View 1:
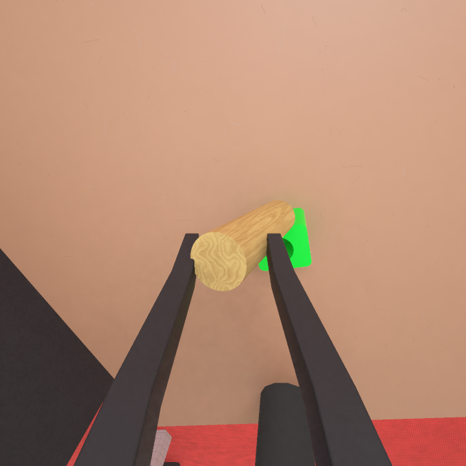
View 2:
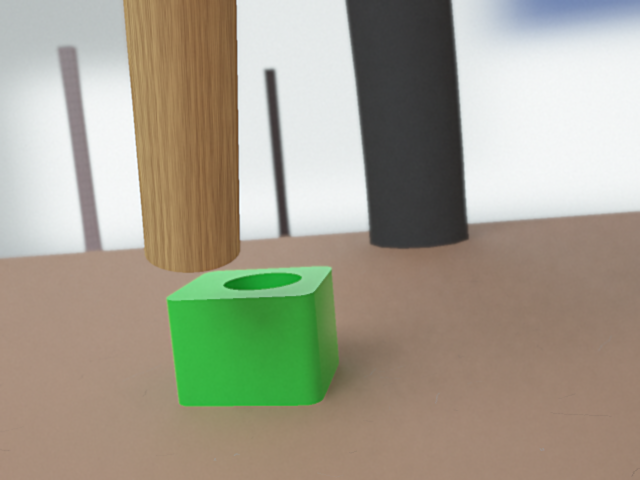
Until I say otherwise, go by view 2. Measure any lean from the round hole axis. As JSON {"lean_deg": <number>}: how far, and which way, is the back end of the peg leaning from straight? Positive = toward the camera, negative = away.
{"lean_deg": 19}
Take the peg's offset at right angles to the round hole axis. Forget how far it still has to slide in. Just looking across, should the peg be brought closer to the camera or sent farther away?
farther away
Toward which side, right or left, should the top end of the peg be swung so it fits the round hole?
left
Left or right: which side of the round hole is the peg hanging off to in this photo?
left
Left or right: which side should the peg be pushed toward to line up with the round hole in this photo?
right
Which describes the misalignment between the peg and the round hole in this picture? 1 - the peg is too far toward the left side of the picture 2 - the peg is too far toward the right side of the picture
1
